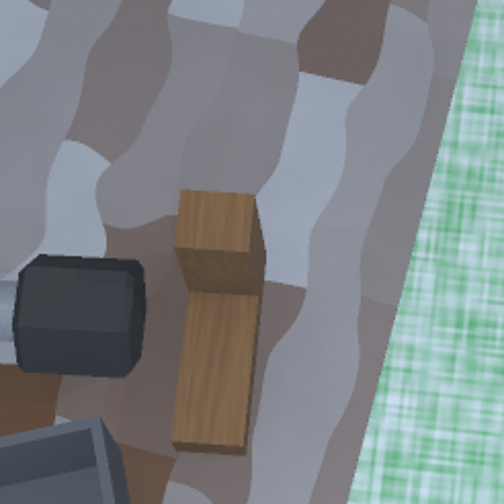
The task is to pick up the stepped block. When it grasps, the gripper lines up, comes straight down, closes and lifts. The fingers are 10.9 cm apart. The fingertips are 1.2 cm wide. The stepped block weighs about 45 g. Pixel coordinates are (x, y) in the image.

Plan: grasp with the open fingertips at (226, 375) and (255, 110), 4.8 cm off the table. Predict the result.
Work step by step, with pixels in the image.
Way in: clear.
The fingers overlap it by 2.2 cm from their tips.
Width at the pads: 2.2 cm
Once gripped, the pads press on it head-on.
Weight: about 45 g
Center of mass: (220, 298), 1.9 cm horizontally from the middle of where it's gripped
The pads can hold that.
Answer: It's held firmly, and lifts cleanly.
